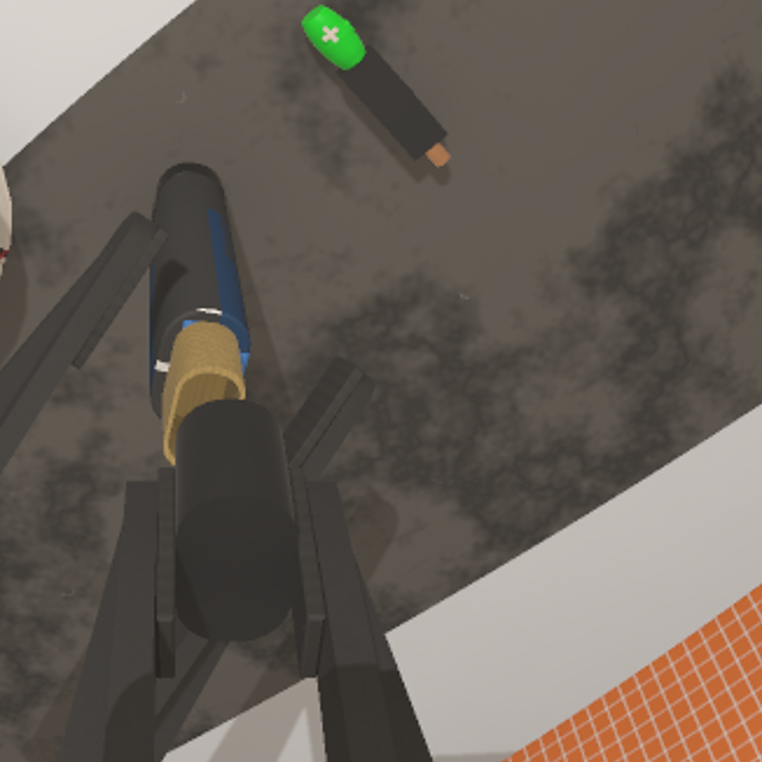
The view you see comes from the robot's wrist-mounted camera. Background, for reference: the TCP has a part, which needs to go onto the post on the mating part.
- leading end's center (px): (228, 471)
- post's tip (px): (203, 420)
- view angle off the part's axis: 36.6 degrees
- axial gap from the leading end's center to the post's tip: 26.7 mm
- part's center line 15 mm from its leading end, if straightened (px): (235, 537)
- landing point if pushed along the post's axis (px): (218, 377)
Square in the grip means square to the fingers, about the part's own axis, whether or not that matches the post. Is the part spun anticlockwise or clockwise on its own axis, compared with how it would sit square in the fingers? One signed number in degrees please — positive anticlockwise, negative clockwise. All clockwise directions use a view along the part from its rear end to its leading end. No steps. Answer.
0.0
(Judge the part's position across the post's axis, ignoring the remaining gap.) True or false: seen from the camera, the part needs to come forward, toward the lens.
False
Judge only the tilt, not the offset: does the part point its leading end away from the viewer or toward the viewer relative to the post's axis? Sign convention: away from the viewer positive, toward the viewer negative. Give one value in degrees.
0.4
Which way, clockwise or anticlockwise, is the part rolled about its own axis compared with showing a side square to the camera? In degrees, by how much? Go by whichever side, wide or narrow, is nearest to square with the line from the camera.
4.8 degrees clockwise
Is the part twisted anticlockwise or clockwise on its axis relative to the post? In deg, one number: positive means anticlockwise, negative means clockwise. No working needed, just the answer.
11.4
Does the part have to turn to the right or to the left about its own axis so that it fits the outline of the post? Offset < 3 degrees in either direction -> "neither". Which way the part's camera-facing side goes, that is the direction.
right
